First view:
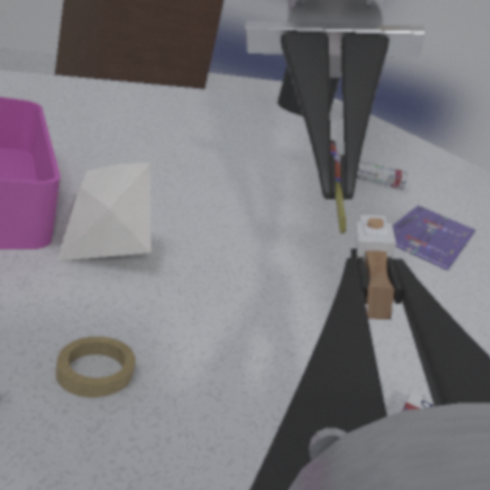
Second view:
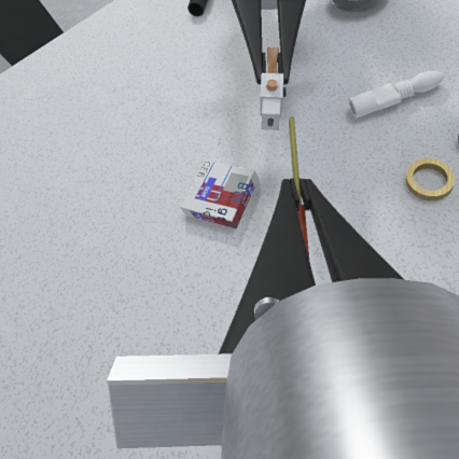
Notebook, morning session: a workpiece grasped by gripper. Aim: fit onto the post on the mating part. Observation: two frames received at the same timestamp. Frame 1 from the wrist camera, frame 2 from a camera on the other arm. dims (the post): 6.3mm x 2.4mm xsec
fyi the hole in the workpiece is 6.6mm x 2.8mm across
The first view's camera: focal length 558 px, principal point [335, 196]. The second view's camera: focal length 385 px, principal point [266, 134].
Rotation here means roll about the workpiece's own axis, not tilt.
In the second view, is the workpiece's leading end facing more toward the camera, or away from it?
toward
